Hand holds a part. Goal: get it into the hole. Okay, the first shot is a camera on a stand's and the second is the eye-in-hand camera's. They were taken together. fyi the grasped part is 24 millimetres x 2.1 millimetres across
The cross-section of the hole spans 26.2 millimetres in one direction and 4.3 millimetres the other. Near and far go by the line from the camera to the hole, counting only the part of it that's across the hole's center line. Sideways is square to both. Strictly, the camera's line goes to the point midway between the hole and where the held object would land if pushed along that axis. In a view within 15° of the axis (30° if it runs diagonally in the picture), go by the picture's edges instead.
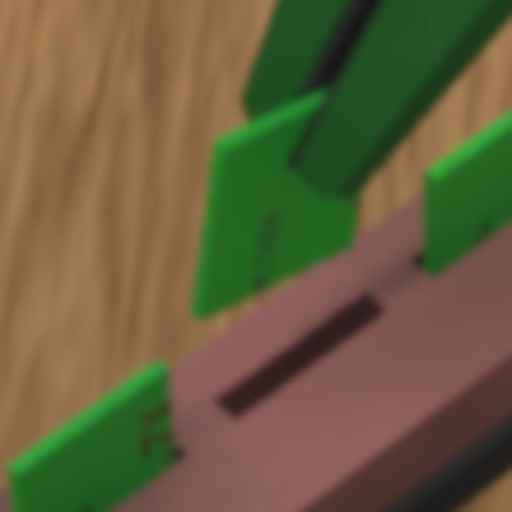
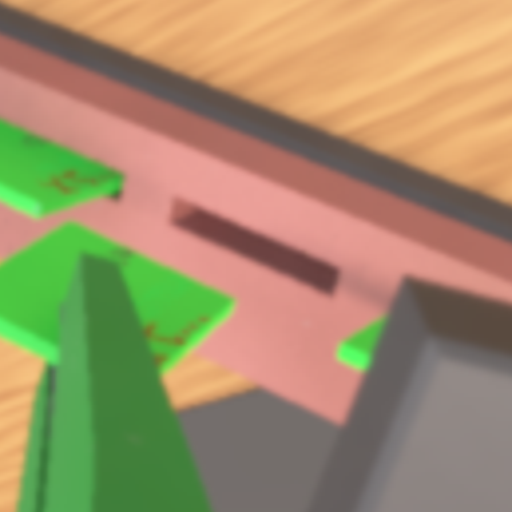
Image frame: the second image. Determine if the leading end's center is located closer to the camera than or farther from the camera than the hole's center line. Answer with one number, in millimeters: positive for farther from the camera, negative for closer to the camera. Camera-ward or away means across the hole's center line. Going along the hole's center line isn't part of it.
3.0
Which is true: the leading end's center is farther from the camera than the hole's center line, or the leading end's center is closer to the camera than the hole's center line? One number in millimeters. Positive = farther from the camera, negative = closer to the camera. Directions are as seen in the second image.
3.0
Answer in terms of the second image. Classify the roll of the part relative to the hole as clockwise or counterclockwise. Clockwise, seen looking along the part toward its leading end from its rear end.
Clockwise
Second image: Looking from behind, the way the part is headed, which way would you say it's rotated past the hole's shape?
Clockwise.
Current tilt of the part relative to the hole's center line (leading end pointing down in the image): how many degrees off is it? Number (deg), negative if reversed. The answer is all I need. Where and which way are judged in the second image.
-6
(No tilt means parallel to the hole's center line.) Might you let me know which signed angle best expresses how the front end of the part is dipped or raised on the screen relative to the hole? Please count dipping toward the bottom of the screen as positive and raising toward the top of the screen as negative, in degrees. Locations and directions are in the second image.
-6°
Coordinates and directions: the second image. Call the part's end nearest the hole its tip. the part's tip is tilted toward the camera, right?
no
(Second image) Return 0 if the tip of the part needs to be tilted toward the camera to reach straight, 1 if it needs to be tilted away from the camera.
0
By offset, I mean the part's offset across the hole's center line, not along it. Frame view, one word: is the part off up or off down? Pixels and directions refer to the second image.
up
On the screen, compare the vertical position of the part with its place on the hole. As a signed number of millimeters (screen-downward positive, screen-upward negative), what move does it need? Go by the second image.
+3.1 mm
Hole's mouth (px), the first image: [301, 354]
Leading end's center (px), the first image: [272, 280]
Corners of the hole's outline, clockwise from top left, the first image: [213, 399], [365, 291], [386, 310], [235, 419]
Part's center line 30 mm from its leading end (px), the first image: [297, 117]
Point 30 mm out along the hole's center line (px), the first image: [297, 215]
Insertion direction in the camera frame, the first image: [-0.04, 0.62, 0.78]
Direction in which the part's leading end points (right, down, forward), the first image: [-0.15, 0.68, 0.71]
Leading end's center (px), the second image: [149, 265]
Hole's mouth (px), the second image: [250, 245]
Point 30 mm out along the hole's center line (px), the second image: [137, 297]
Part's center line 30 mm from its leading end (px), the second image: [46, 342]
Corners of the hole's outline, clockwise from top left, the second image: [173, 195], [340, 268], [331, 297], [166, 223]
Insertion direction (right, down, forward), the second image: [0.53, -0.15, 0.83]
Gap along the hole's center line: 20.1 mm
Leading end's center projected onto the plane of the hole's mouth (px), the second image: [224, 232]
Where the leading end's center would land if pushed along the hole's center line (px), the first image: [275, 371]
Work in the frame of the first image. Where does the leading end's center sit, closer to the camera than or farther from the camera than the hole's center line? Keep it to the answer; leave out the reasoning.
Closer
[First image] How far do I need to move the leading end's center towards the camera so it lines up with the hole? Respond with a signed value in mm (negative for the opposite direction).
-2.6
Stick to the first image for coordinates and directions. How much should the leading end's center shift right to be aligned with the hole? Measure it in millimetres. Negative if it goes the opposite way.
3.4
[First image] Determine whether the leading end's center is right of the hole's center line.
No
